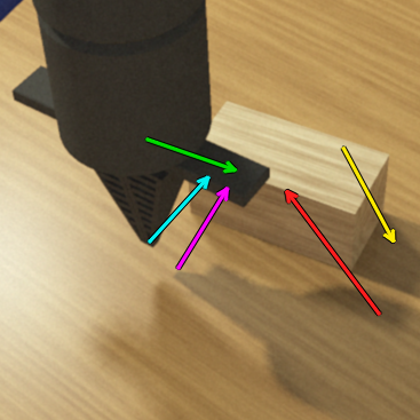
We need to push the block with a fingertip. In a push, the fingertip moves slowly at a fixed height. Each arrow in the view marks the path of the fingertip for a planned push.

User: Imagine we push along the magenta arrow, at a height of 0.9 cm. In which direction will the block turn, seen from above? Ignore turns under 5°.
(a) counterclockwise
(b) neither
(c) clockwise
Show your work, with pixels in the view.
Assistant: The push goes from [178, 267] to [226, 188].
In the view, it goes mostly up.
The center of mass is at [287, 184]. Projected to the push's height, it's at [287, 198].
The push's line passes left of the center of mass.
Pushing up, left of the center of mass, turns it clockwise.
Answer: c
